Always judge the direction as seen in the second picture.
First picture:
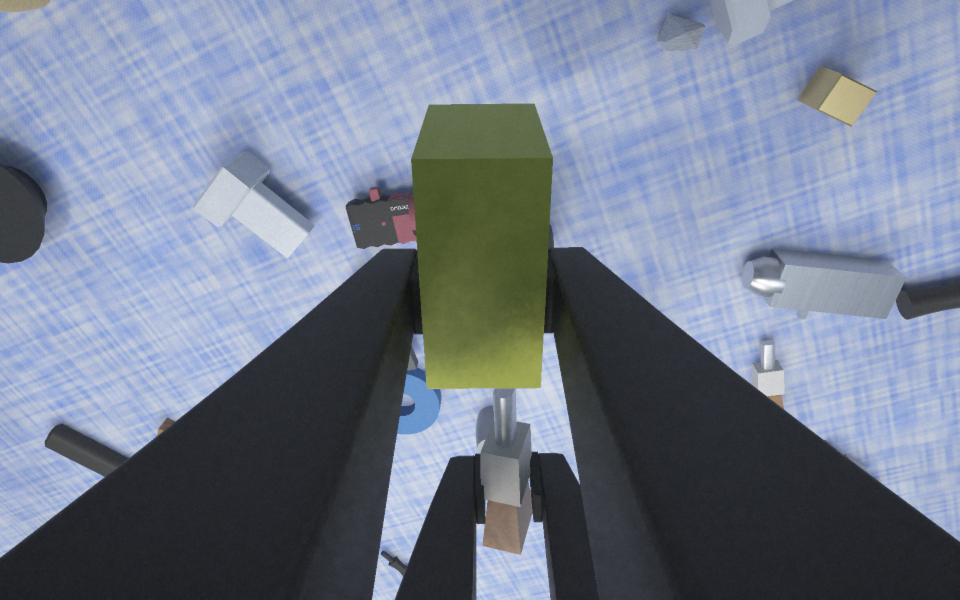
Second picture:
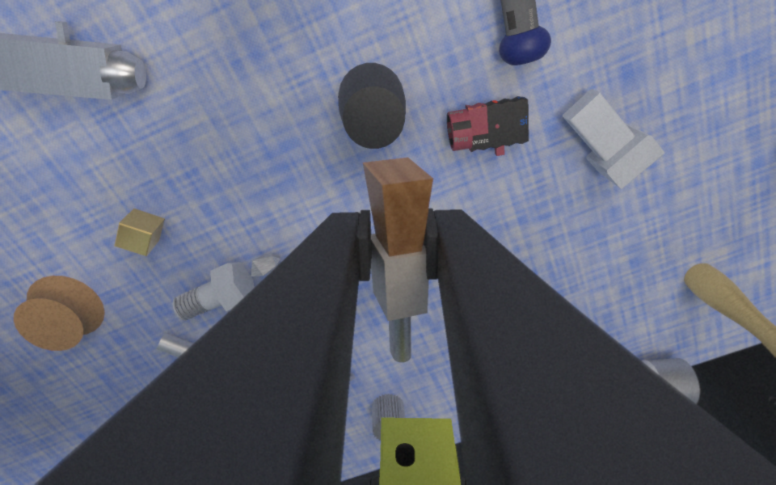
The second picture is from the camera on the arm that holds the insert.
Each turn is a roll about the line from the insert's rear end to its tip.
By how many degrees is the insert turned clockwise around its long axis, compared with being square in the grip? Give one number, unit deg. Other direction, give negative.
-17
